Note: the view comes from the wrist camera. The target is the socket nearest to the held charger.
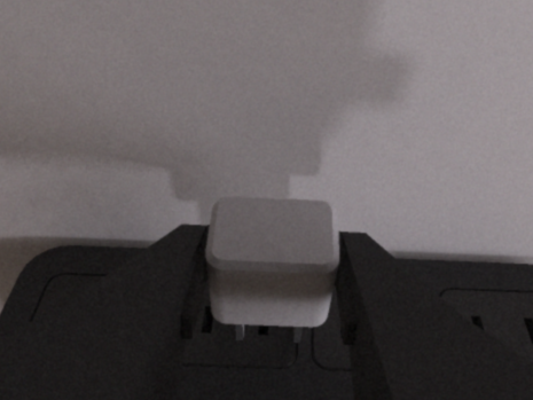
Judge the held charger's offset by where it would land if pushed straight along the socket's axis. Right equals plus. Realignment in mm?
-7.5 mm
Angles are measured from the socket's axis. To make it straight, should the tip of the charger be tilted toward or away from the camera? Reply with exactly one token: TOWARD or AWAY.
TOWARD
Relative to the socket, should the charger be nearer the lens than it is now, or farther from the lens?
Farther
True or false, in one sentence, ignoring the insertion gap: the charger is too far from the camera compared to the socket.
False, it is not too far from the camera.
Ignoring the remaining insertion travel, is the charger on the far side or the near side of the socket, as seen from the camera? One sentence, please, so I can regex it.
It is on the near side.
